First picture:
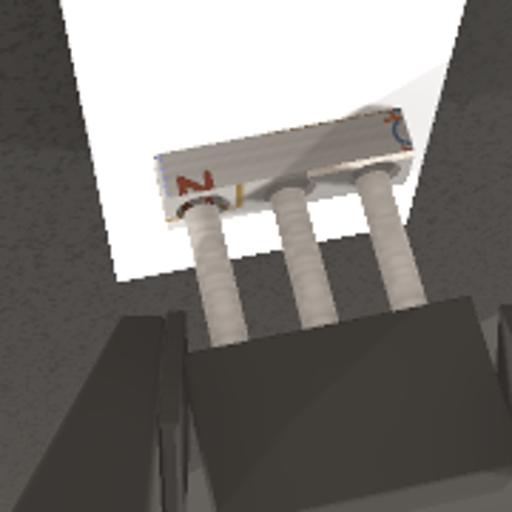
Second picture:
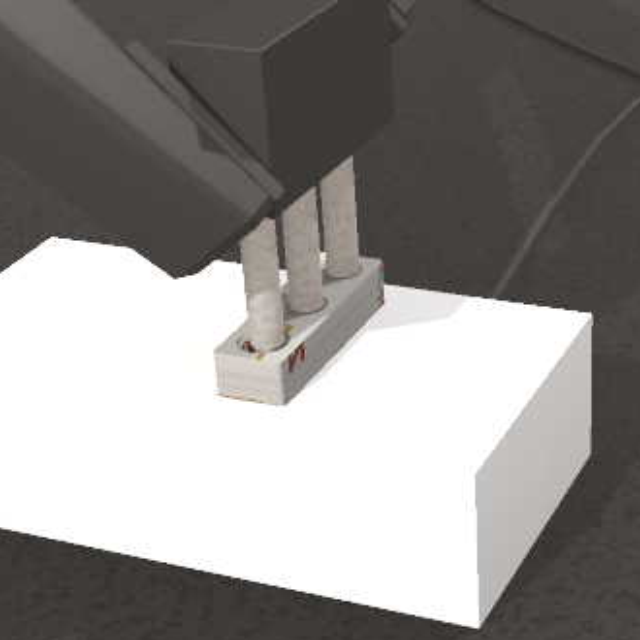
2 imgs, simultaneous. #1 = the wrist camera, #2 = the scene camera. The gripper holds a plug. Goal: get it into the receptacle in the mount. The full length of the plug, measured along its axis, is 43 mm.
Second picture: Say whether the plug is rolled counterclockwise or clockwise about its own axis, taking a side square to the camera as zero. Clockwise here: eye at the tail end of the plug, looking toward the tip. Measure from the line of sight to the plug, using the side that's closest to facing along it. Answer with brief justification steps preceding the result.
Across its tip, its midline runs from (293, 302) to (320, 306)
Square to the camera, that would run from (291, 305) to (322, 303)
So it's rolled about 28° clockwise
Final answer: Clockwise
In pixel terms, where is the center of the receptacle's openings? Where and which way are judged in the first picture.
(289, 191)
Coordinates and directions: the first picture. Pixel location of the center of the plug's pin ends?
(287, 195)
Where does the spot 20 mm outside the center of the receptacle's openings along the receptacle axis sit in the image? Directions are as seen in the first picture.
(325, 327)
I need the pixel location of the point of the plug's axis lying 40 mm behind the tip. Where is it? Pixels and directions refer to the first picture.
(362, 483)
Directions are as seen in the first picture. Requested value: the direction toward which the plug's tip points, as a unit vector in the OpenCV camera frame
[-0.21, -0.85, 0.47]
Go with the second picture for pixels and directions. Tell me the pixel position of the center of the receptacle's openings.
(301, 303)
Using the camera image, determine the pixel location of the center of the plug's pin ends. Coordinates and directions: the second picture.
(306, 304)
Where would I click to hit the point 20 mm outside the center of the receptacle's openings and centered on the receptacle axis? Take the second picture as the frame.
(290, 170)
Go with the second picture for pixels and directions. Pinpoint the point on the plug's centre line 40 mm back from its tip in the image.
(284, 26)
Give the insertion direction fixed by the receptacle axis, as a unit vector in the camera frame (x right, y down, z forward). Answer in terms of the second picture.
[0.04, 0.86, 0.51]
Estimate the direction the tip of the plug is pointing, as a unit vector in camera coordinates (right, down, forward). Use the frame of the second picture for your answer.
[0.04, 0.86, 0.51]
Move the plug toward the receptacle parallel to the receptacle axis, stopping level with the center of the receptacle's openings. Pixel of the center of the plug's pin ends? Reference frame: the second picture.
(306, 305)
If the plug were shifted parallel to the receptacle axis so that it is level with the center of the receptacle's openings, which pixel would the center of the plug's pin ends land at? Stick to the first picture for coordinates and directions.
(286, 194)
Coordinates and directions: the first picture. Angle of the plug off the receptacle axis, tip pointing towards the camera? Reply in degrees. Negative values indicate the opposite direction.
0
